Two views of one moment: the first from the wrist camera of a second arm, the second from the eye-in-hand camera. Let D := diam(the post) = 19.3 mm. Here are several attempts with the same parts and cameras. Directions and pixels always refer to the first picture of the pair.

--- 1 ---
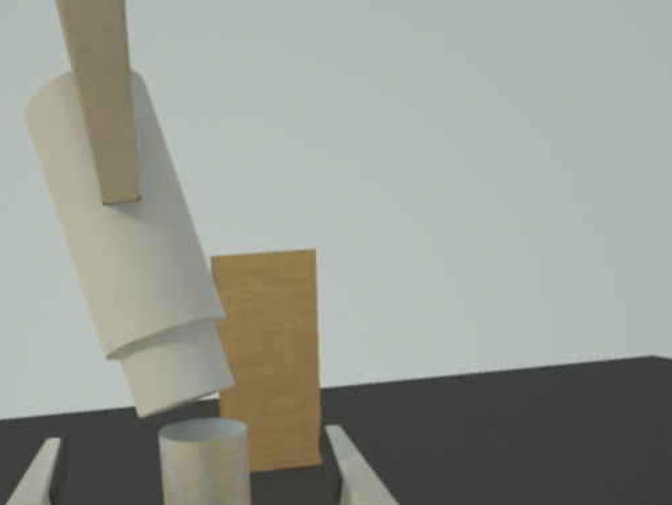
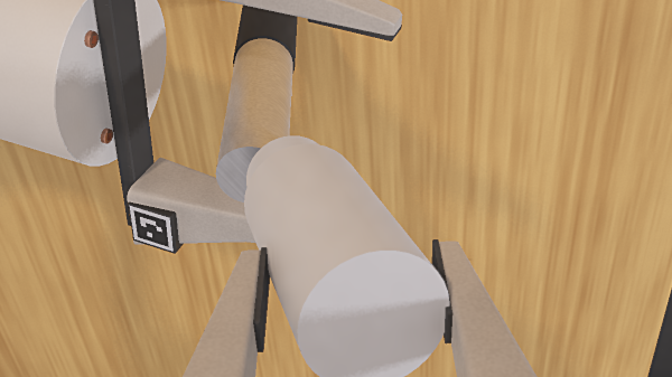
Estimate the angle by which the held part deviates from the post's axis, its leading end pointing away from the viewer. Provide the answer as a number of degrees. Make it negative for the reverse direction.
-14
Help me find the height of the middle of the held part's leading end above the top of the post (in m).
0.0041 m

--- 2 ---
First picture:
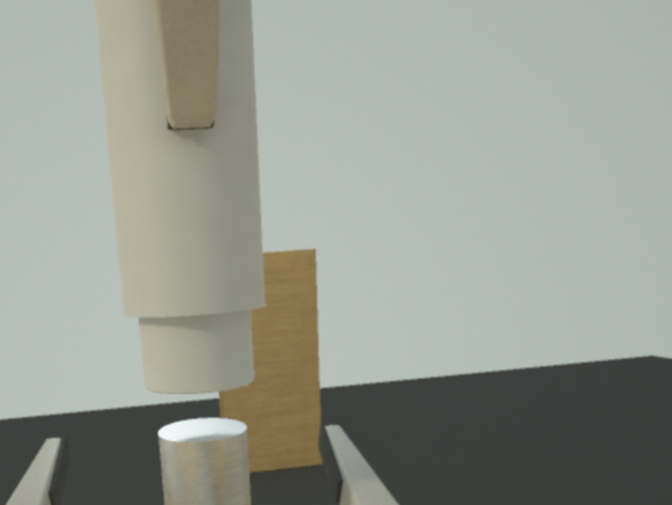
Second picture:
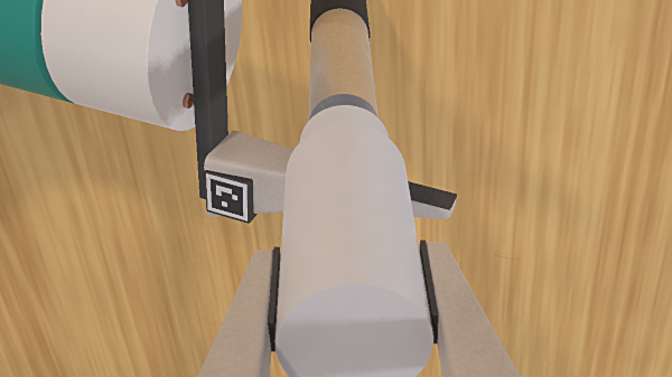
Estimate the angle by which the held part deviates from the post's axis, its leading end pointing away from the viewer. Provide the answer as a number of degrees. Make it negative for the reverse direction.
0
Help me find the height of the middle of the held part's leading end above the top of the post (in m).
0.0103 m

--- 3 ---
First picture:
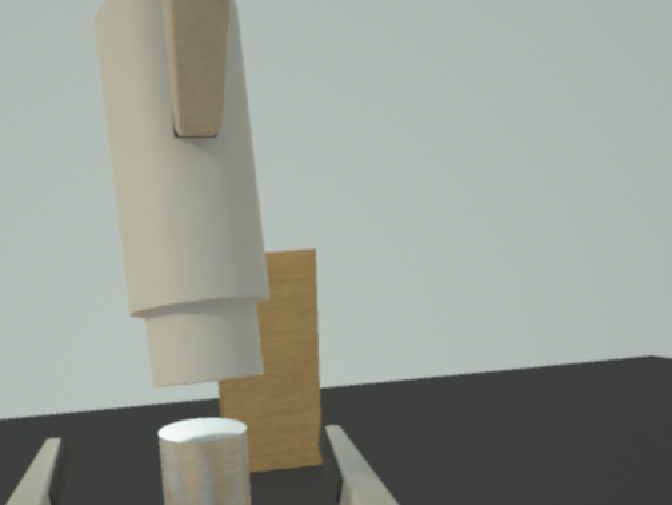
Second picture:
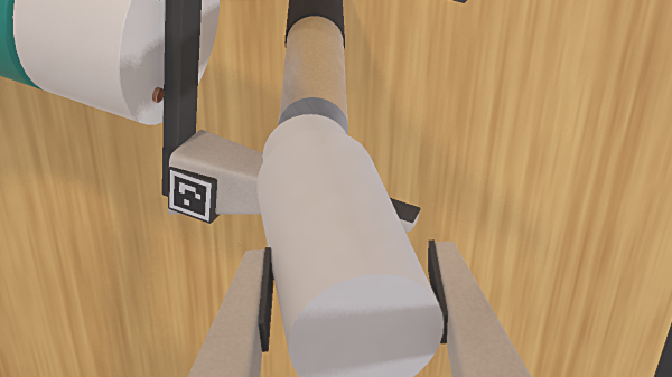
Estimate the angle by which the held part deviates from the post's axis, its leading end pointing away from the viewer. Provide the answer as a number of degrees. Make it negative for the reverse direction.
-9
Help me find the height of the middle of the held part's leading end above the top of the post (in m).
0.0109 m

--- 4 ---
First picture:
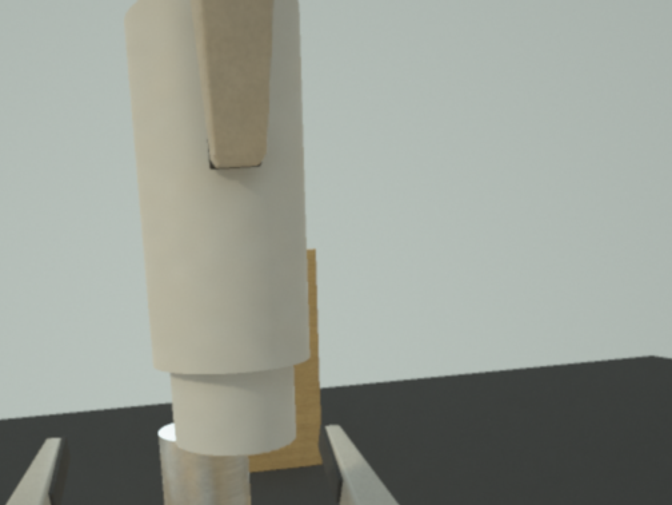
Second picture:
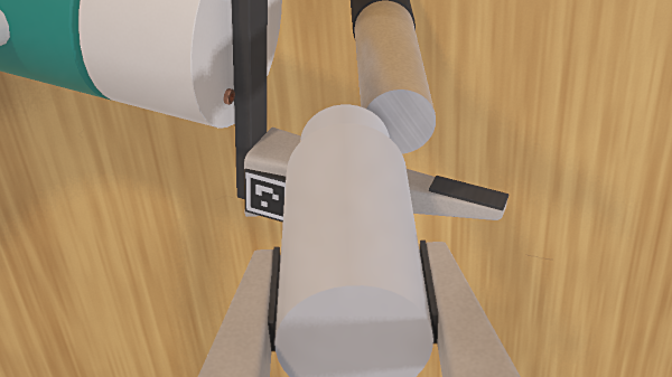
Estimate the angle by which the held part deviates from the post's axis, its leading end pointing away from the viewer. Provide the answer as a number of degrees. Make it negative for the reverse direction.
0
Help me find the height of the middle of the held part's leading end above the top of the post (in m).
0.0014 m

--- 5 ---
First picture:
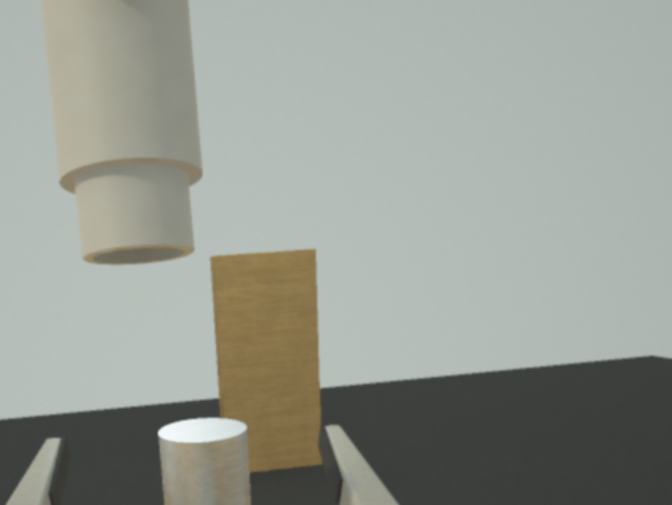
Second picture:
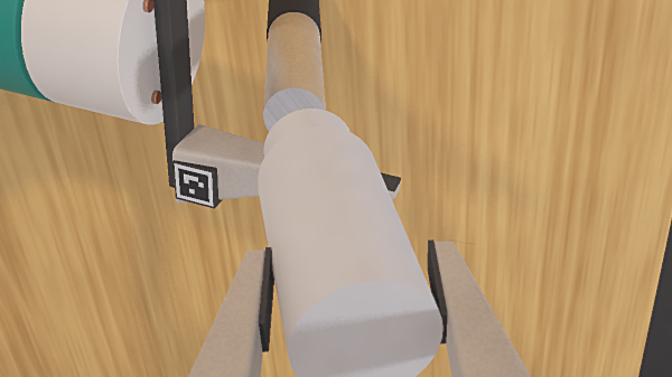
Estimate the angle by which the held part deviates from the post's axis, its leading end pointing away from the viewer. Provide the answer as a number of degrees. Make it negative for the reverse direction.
-7
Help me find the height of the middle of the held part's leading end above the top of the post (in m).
0.0377 m

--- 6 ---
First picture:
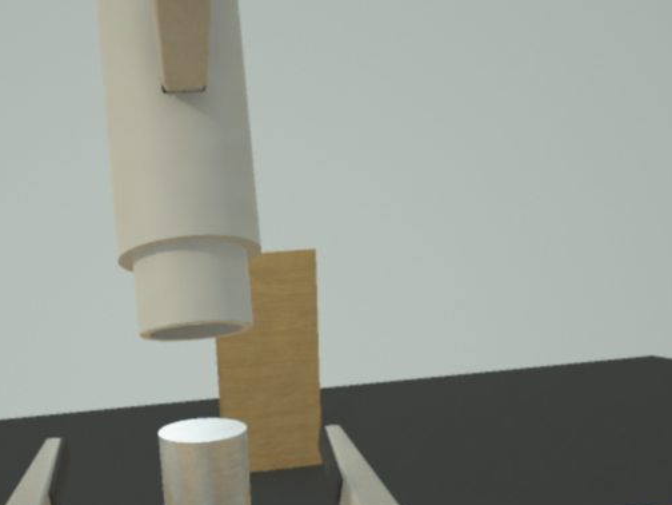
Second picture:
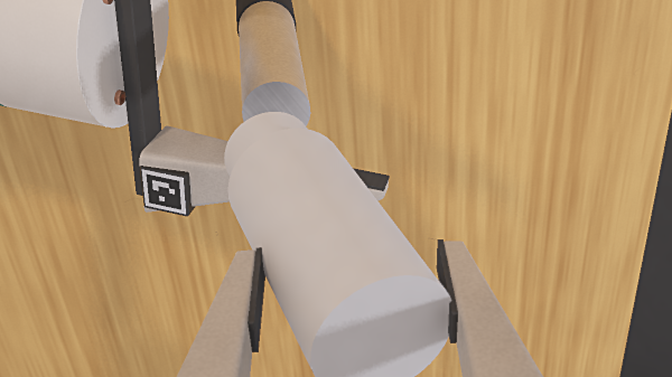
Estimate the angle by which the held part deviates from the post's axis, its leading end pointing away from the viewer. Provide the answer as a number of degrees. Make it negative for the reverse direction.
-14
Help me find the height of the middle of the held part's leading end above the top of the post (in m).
0.0216 m
